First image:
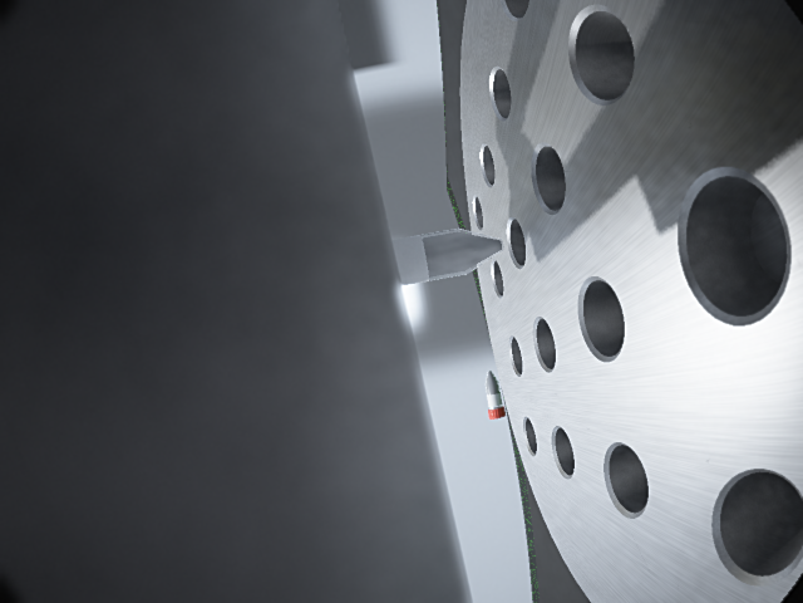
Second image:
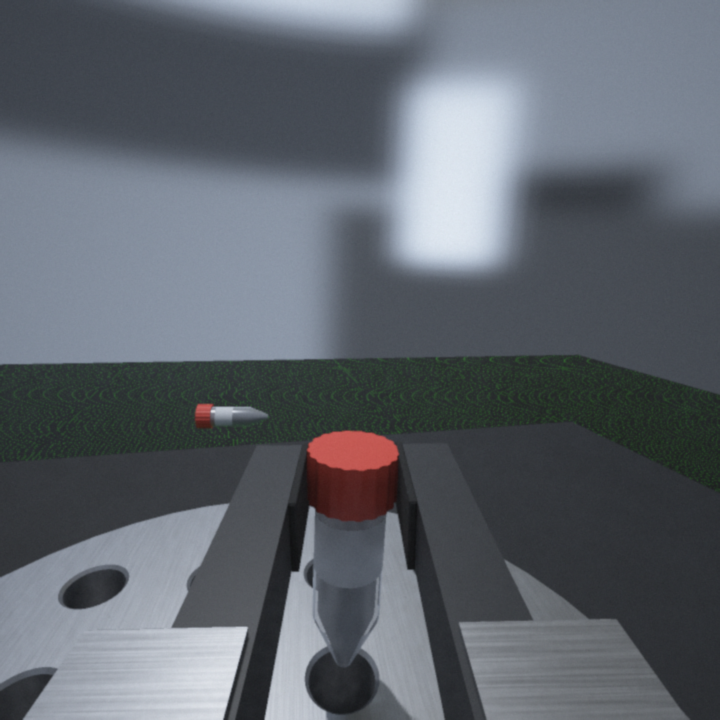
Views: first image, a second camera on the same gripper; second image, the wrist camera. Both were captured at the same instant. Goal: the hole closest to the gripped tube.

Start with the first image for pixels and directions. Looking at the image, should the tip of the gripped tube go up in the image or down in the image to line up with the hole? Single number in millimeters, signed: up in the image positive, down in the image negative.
-0.2
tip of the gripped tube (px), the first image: [502, 244]
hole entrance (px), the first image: [515, 243]
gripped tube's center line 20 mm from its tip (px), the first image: [456, 252]
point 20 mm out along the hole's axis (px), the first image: [471, 250]
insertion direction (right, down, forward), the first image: [0.98, -0.18, -0.06]
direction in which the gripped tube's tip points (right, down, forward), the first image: [0.98, -0.18, -0.06]
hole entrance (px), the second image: [342, 676]
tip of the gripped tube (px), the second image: [343, 659]
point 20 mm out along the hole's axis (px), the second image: [344, 620]
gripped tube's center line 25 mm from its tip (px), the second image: [347, 588]
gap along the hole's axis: 6.3 mm
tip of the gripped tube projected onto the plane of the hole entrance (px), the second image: [342, 676]
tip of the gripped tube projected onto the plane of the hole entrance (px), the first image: [515, 242]
